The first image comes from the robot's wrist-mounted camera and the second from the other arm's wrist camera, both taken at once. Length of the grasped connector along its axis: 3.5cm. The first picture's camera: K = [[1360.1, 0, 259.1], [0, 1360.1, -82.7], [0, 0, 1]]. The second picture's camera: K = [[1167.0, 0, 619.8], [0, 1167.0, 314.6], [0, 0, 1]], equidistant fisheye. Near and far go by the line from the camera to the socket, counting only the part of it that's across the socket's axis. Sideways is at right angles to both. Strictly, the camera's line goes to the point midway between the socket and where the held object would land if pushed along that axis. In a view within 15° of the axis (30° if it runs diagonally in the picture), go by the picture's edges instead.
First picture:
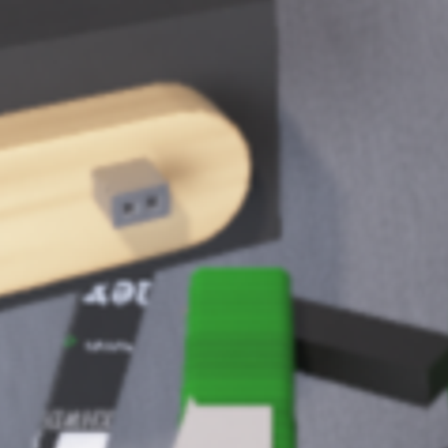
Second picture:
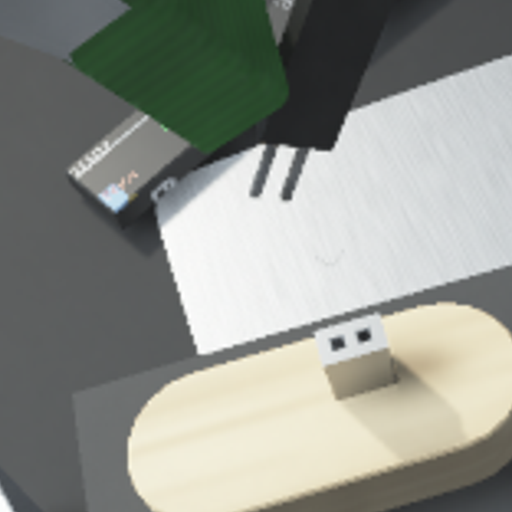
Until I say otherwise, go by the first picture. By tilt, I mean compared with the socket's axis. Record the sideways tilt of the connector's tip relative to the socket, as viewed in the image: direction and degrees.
Left, 30°
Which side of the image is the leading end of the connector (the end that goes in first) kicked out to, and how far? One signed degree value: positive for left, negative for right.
30°
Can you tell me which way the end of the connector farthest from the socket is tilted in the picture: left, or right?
Right
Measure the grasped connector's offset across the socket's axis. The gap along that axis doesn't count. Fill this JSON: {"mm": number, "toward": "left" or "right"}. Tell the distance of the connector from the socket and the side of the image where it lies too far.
{"mm": 2.6, "toward": "left"}
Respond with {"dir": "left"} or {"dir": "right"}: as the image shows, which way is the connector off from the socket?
{"dir": "left"}
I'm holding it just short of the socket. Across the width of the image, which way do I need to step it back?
To the right.
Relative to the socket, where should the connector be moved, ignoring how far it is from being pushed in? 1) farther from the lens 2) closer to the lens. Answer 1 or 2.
1
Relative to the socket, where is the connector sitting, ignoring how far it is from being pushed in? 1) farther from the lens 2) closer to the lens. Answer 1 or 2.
2
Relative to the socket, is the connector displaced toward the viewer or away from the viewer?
Toward the viewer
